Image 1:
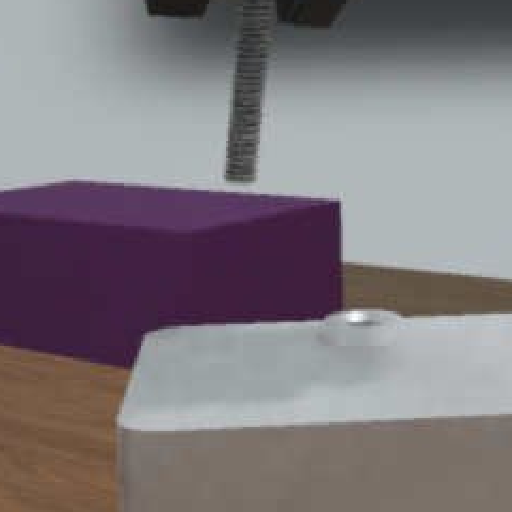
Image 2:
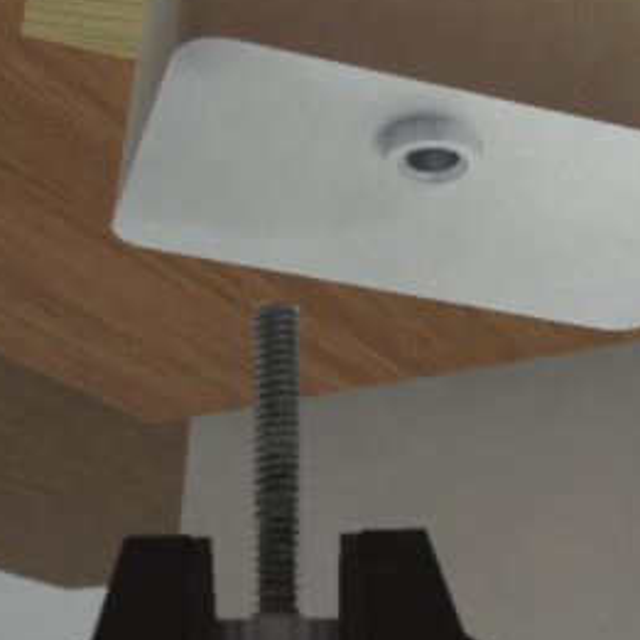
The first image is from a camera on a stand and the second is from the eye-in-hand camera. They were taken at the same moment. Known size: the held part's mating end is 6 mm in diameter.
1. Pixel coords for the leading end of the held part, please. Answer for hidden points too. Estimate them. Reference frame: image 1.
[240, 181]

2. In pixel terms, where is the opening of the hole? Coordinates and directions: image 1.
[363, 318]

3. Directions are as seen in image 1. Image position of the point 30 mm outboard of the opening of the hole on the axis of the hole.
[360, 147]

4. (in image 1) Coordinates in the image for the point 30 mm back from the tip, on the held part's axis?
[255, 9]

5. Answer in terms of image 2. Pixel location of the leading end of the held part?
[275, 306]

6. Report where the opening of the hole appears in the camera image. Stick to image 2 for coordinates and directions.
[432, 166]

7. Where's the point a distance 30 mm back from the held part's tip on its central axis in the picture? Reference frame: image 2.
[277, 566]

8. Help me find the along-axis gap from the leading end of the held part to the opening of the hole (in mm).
24.7 mm

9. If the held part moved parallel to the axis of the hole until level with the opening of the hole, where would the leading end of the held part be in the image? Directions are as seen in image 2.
[286, 135]

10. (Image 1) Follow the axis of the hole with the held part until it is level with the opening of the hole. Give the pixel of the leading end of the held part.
[243, 323]

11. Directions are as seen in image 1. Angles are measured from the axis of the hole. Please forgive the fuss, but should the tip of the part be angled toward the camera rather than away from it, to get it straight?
Yes

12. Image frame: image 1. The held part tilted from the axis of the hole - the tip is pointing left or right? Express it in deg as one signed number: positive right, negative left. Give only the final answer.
-6

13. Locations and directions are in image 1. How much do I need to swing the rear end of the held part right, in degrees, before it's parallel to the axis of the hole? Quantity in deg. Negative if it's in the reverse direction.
-6

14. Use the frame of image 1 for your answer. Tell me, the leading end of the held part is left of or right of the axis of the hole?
Left

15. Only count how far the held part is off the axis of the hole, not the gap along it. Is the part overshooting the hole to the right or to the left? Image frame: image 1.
left

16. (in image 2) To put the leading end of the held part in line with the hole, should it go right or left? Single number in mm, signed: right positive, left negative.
19.7

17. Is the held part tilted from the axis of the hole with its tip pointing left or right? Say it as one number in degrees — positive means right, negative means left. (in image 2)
-3

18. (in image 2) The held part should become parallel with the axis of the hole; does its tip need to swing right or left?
Right
